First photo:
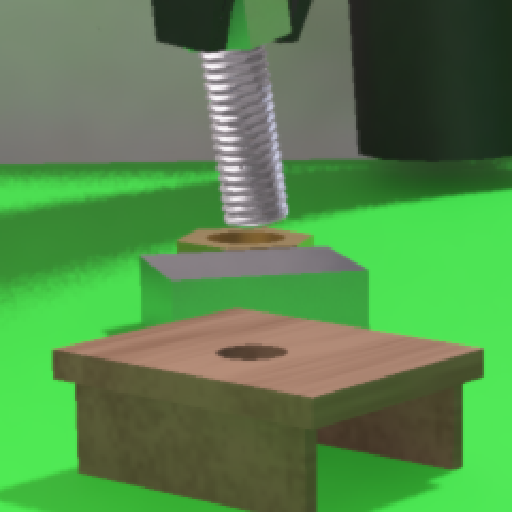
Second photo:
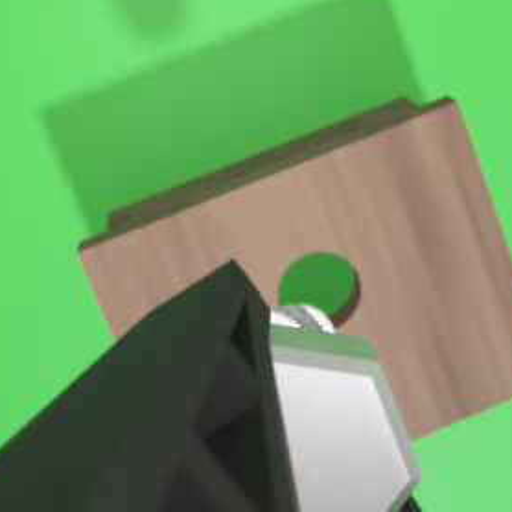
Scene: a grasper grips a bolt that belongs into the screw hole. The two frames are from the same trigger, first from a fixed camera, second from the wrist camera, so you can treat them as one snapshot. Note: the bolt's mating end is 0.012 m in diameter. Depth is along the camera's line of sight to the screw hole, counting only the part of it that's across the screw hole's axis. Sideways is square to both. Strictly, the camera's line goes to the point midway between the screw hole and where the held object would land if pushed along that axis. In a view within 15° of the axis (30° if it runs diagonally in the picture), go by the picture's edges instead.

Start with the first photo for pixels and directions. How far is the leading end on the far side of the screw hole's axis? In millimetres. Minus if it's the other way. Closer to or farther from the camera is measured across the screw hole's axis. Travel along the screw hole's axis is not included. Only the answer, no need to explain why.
-8.4
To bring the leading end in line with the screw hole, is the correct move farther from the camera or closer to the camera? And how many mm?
8.4 mm farther
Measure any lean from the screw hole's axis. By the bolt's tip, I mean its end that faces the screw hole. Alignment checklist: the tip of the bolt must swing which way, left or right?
left
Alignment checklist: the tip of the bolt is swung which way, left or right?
right
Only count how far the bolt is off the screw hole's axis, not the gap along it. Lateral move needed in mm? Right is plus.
-1.4 mm
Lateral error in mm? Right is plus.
1.4 mm
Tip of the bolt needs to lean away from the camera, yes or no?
No
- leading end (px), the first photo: (256, 218)
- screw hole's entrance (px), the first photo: (251, 352)
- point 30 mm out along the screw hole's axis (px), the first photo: (248, 194)
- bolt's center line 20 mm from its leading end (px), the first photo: (241, 113)
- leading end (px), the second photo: (293, 348)
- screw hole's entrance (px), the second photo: (319, 292)
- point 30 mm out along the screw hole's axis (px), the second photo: (358, 374)
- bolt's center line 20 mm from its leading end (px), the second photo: (296, 387)
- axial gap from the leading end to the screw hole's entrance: 27.0 mm
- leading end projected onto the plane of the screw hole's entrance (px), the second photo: (269, 278)
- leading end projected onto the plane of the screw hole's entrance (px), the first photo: (259, 362)
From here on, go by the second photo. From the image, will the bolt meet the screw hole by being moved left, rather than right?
No
